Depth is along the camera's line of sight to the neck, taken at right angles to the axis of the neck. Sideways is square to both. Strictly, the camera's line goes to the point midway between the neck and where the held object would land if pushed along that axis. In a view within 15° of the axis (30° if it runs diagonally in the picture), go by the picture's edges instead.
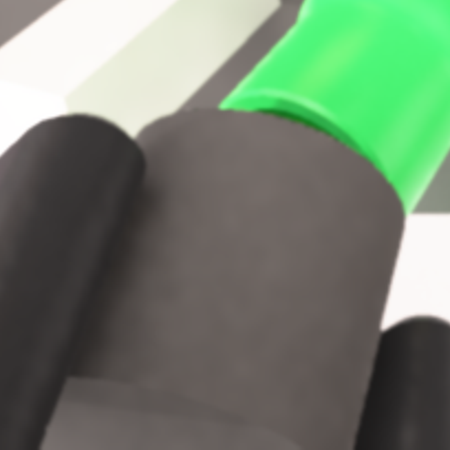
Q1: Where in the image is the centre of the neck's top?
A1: [299, 181]
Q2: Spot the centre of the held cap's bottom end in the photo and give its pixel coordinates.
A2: [268, 191]
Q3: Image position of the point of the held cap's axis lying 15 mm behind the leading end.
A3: [215, 336]
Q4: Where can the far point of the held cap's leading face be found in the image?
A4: [225, 243]
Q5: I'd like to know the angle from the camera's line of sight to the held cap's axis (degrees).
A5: 64
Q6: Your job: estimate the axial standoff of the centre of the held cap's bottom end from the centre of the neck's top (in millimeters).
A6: 4.9
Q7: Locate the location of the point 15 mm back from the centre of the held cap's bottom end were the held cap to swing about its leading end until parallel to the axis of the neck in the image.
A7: [177, 306]
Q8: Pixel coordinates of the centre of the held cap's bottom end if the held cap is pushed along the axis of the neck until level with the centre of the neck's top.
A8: [293, 159]
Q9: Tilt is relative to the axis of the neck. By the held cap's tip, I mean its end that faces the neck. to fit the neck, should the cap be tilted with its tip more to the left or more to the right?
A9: right
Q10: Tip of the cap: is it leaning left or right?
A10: Left.
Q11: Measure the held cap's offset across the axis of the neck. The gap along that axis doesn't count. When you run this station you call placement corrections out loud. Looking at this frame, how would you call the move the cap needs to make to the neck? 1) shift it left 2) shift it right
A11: 2
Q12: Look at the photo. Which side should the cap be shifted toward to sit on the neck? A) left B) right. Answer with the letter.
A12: B
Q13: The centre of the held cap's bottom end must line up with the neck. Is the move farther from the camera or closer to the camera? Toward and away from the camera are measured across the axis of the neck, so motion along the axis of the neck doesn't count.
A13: farther
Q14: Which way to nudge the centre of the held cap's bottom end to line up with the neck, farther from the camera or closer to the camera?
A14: farther
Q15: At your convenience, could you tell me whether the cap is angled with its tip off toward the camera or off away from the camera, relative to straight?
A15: Toward
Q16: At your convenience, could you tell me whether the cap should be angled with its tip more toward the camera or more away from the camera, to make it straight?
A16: Away
